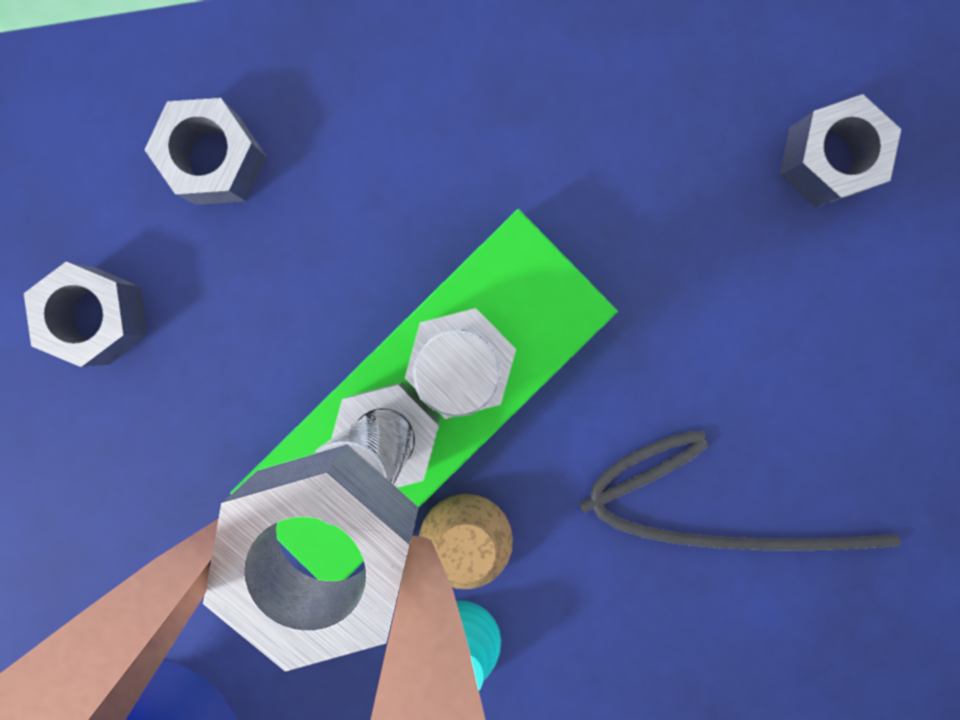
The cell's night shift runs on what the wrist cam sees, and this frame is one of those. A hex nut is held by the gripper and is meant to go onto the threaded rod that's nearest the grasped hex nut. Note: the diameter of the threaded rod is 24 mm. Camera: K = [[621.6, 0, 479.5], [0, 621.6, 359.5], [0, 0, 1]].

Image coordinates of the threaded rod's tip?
[343, 484]
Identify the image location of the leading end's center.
[329, 532]
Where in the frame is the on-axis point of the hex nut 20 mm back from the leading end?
[305, 573]
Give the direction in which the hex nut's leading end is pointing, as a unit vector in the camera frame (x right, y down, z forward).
[0.00, -0.15, 0.99]
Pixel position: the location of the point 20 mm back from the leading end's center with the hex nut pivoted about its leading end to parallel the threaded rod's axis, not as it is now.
[307, 561]
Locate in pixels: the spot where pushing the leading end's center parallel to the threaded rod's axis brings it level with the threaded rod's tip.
[344, 510]
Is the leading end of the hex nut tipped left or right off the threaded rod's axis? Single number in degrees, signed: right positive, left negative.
0.9
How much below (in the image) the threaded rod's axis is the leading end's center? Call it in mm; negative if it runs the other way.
7.0
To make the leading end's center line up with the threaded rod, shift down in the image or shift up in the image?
Up
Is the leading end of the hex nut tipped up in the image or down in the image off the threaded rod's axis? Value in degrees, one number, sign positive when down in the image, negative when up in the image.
-7.1
